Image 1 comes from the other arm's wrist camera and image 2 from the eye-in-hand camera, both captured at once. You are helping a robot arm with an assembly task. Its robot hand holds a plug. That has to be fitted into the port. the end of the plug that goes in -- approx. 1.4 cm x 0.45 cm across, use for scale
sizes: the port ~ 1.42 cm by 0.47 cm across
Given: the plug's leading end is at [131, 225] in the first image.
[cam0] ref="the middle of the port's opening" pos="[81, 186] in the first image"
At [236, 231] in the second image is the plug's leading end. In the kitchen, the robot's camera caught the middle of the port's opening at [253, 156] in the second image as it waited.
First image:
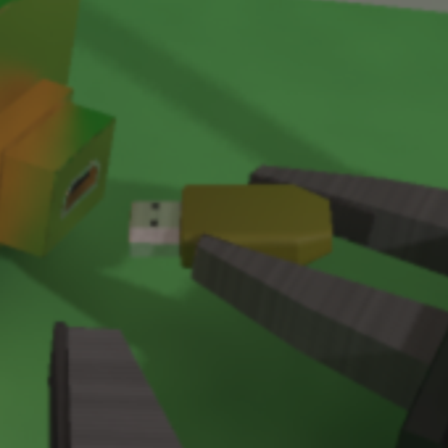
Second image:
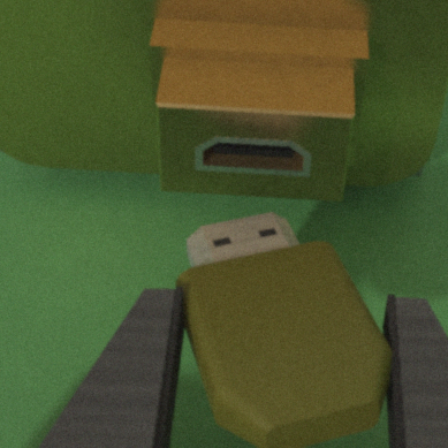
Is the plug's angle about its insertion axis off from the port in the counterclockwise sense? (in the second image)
Yes.
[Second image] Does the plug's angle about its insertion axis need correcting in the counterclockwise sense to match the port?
No.
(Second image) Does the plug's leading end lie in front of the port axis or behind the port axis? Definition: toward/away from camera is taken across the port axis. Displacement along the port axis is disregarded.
Behind
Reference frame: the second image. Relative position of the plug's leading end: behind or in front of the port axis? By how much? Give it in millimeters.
Behind, 3.6 mm
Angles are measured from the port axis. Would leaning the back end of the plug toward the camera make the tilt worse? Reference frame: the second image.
Yes
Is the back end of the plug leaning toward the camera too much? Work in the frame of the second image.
Yes
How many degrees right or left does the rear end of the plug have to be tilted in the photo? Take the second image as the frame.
18.4° left.
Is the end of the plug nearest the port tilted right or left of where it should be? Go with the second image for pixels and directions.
left
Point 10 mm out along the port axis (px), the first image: [132, 203]
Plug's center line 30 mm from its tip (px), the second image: [309, 395]
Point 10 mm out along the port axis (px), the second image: [249, 209]
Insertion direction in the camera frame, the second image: [0.03, -0.69, 0.73]
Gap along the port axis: 10.9 mm
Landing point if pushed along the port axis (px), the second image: [241, 173]
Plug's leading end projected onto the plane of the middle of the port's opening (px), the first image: [75, 206]
